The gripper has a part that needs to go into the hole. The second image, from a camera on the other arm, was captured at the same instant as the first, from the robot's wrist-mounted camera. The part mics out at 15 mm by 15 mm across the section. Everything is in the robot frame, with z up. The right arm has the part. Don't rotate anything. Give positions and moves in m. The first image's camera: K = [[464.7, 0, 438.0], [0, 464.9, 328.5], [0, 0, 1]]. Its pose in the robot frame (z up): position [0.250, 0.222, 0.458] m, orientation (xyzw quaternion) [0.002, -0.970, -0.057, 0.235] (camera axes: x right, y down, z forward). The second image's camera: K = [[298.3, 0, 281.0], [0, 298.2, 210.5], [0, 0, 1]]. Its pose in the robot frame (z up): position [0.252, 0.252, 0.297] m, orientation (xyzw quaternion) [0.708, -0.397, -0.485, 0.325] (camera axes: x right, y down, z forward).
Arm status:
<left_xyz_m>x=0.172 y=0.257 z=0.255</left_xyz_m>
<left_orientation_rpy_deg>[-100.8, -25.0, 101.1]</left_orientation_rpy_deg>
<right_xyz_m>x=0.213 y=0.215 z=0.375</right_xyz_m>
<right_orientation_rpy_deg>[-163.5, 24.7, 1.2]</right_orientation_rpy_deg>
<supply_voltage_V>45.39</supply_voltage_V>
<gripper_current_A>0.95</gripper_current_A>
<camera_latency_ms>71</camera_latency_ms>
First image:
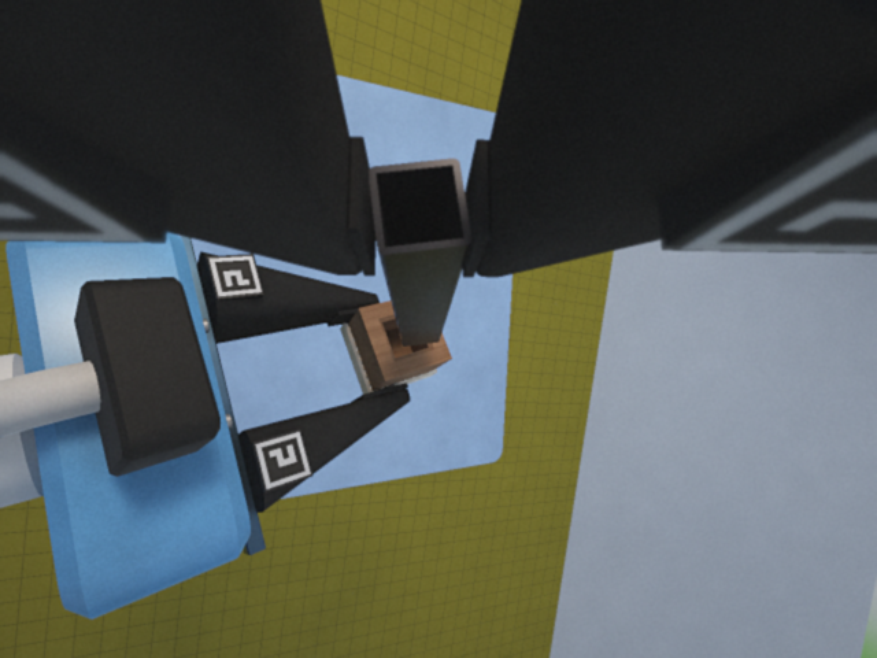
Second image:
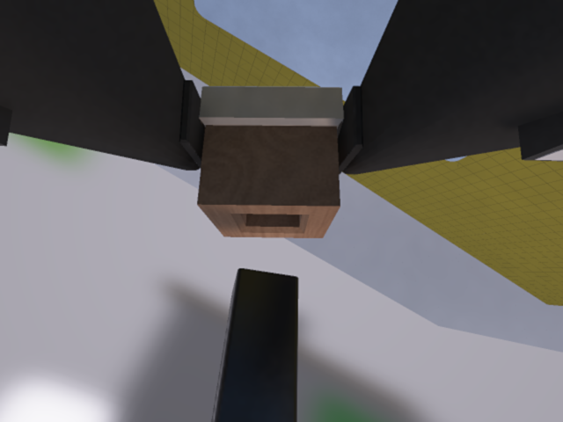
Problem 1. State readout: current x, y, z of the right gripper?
x=0.213 y=0.215 z=0.375
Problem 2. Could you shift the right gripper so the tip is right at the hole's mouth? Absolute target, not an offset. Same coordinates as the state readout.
x=0.211 y=0.220 z=0.359
